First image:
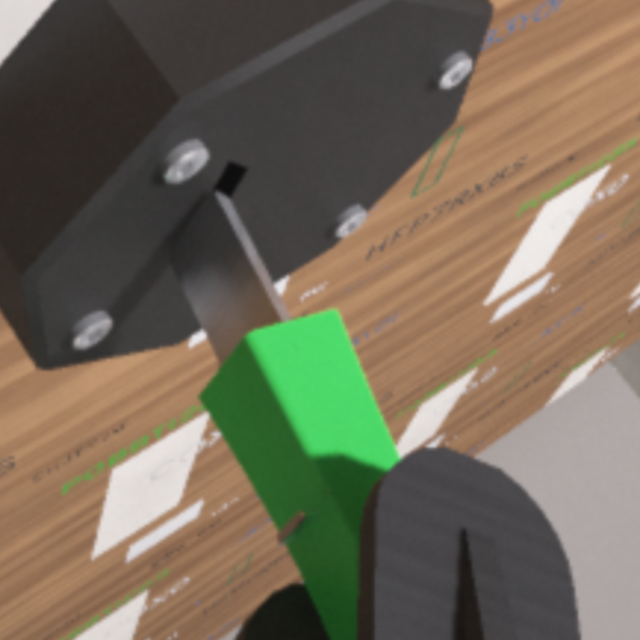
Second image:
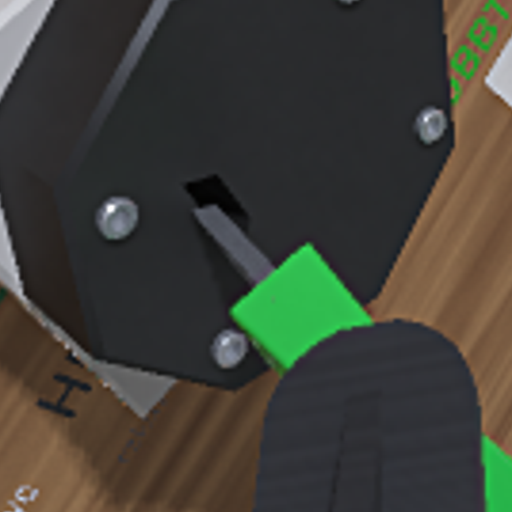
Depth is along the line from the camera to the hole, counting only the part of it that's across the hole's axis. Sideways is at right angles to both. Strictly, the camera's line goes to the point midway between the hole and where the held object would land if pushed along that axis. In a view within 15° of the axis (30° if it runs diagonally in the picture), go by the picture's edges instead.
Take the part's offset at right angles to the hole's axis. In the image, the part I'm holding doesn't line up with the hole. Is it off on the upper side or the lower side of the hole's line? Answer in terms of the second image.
lower
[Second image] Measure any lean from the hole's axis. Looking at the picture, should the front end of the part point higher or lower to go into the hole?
lower
